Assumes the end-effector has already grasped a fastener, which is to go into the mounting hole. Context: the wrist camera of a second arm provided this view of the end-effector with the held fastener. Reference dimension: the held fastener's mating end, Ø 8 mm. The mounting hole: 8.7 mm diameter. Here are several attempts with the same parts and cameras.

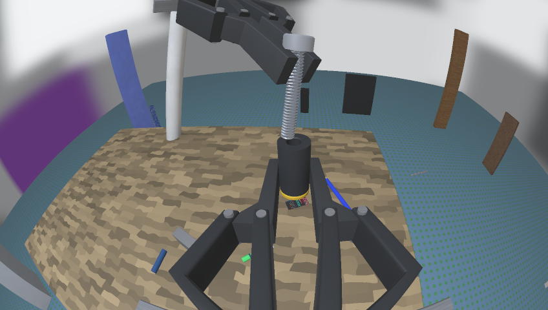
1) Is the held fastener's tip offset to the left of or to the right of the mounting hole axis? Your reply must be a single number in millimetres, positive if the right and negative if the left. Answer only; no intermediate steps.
-3.7
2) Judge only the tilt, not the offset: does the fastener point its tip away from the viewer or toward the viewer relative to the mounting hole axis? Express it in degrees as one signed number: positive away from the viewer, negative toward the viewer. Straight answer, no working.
-1
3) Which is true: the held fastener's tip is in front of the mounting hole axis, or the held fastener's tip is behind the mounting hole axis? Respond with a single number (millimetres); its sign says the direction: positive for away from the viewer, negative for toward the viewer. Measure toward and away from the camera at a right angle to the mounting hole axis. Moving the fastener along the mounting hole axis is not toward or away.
1.3
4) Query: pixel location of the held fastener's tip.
(287, 136)

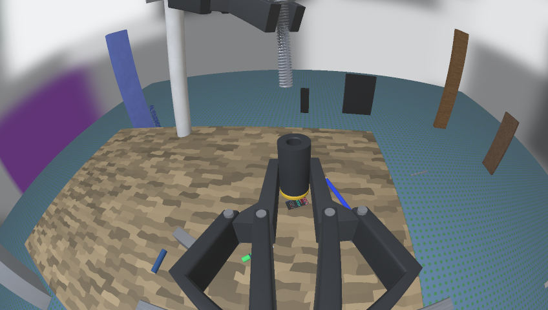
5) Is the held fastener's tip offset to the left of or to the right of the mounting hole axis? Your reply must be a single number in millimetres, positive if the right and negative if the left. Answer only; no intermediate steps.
-3.4
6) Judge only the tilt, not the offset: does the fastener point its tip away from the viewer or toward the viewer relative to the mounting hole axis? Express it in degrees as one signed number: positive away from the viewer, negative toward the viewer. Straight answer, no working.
0
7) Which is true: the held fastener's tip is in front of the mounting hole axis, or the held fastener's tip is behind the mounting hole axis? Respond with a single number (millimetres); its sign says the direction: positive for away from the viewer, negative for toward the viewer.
12.1
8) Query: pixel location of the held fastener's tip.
(286, 86)
